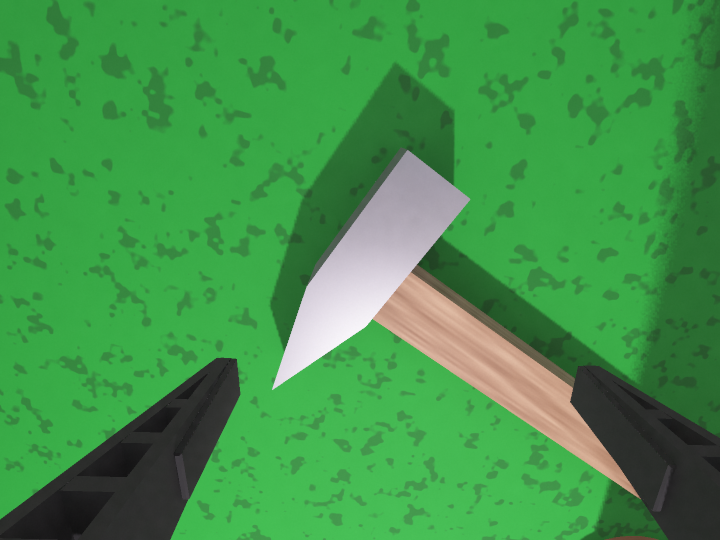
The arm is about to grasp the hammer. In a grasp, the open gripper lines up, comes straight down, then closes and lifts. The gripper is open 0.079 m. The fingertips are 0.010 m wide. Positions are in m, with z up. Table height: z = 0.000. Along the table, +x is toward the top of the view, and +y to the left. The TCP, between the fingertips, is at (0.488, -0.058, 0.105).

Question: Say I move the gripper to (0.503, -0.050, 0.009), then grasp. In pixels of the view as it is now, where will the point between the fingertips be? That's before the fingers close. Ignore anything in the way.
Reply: (370, 227)

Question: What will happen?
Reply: It swings in the fingers, since they grip too far from its center of mass.

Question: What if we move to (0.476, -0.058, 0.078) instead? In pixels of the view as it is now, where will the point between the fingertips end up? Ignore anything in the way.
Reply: (395, 360)

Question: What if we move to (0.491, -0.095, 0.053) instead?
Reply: (495, 288)
